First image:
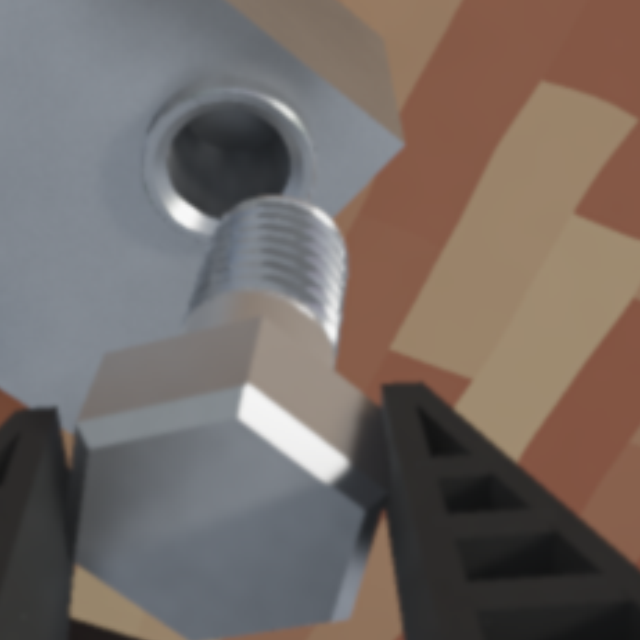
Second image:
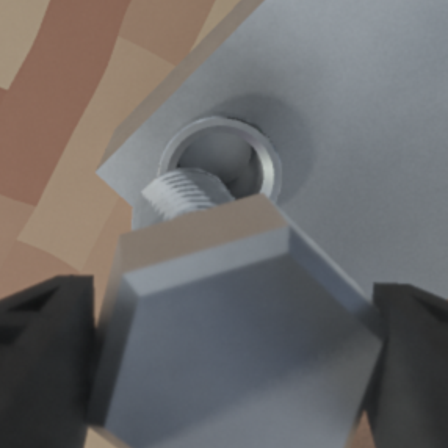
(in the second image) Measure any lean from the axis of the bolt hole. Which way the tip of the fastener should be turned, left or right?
It should be turned to the right.
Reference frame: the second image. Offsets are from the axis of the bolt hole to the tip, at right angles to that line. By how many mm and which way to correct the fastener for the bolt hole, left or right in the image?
8 mm right
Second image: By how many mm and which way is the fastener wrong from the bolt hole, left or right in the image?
8 mm left
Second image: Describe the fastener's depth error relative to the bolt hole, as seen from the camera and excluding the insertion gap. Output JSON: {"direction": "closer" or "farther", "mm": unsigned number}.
{"direction": "closer", "mm": 1}
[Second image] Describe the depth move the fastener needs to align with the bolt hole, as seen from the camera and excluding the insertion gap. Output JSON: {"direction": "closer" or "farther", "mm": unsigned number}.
{"direction": "farther", "mm": 1}
